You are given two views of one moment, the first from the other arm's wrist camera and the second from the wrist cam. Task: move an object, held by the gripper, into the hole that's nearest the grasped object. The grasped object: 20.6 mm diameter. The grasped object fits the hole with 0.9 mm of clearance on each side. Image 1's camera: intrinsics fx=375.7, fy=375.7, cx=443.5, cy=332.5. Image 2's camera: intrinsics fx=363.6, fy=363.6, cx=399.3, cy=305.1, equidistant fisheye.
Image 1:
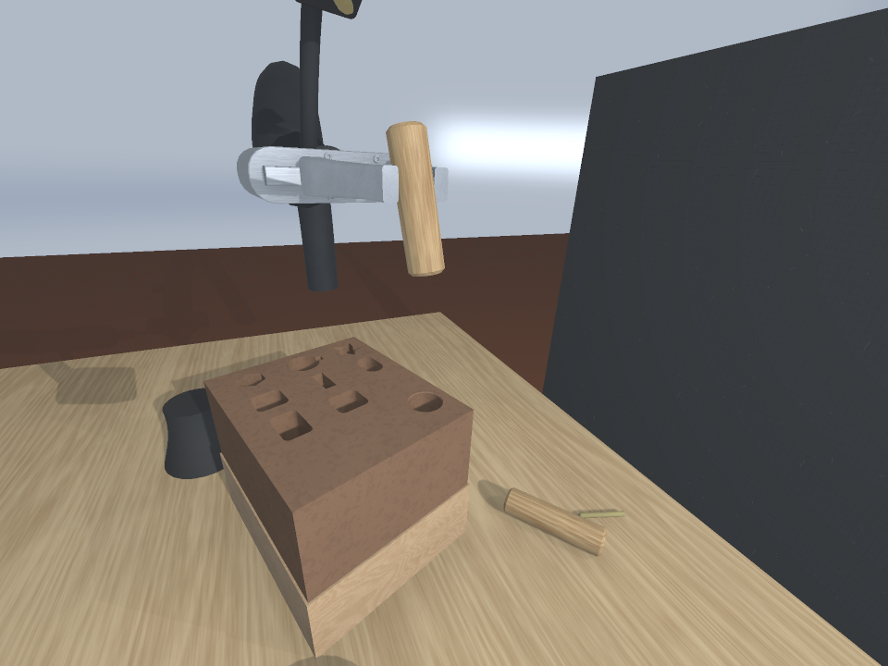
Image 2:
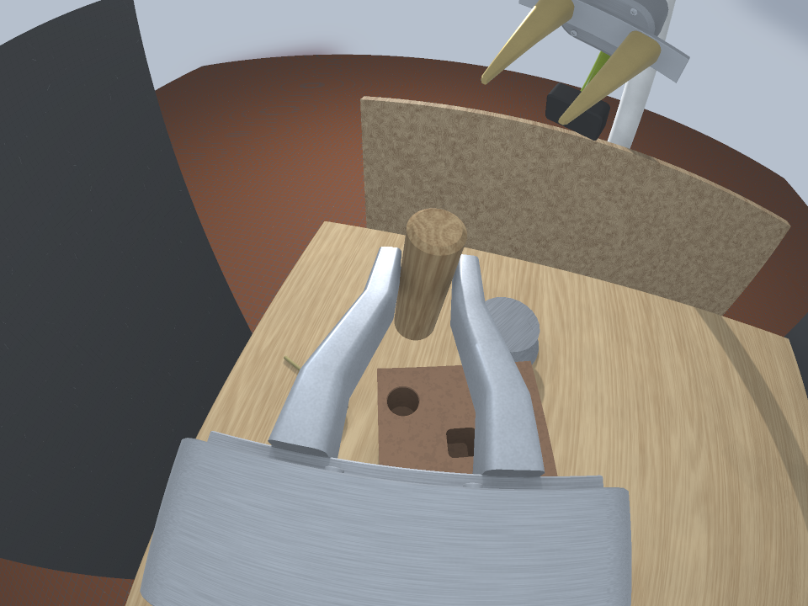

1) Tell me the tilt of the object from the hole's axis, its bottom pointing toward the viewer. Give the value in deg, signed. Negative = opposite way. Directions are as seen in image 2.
-11
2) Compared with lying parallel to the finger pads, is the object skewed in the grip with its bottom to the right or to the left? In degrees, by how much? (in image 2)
left, 5°
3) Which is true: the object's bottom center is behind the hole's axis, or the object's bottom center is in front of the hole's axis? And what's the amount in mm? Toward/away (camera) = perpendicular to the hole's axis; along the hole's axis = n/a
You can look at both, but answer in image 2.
behind, 4 mm
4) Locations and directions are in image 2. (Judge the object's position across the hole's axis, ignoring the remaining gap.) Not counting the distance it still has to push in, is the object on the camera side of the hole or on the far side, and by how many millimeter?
On the far side, 4 mm.
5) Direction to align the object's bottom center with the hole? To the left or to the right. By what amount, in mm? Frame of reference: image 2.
left, 3 mm
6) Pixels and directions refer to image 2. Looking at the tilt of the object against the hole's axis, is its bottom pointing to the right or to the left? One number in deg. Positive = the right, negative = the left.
-4
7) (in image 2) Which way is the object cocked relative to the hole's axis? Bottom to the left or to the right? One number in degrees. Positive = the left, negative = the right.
4
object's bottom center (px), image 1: (427, 273)
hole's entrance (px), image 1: (425, 401)
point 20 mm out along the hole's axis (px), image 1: (425, 375)
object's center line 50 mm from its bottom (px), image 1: (413, 177)
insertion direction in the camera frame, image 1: [-0.04, 0.91, 0.40]
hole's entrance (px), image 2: (403, 401)
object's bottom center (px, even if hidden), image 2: (414, 323)
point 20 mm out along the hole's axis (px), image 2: (403, 388)
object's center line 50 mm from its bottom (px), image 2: (428, 267)
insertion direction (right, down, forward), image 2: [-0.02, 0.63, 0.78]
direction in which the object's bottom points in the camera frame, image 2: [-0.07, 0.47, 0.88]
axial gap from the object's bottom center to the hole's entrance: 88 mm
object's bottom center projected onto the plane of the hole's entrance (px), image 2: (408, 396)
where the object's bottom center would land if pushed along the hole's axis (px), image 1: (424, 405)
